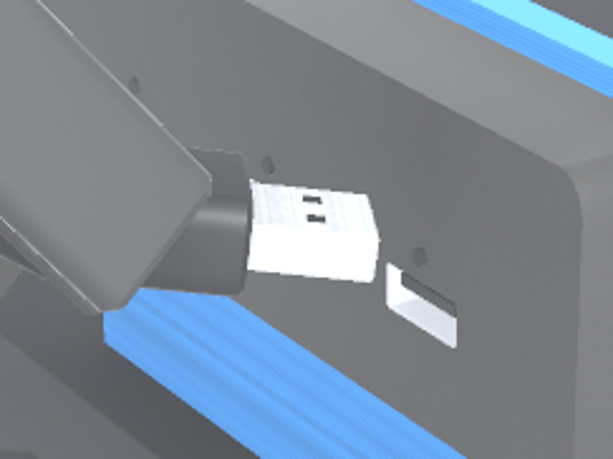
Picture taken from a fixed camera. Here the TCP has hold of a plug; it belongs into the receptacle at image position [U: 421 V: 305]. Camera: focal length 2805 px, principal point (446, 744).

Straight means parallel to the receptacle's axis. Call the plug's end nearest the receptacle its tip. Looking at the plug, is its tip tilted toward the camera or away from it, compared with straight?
toward

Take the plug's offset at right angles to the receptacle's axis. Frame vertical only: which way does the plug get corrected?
Toward the bottom

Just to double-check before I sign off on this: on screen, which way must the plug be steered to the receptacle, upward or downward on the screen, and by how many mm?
Downward, 7.4 mm

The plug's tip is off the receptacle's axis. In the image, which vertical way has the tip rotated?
Down

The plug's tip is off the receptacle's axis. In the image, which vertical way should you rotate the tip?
Up

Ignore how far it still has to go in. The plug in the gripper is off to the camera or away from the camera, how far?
To the camera, 8.4 mm.

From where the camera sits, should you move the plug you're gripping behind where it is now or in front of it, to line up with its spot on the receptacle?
Behind

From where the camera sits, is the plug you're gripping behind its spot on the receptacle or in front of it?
In front
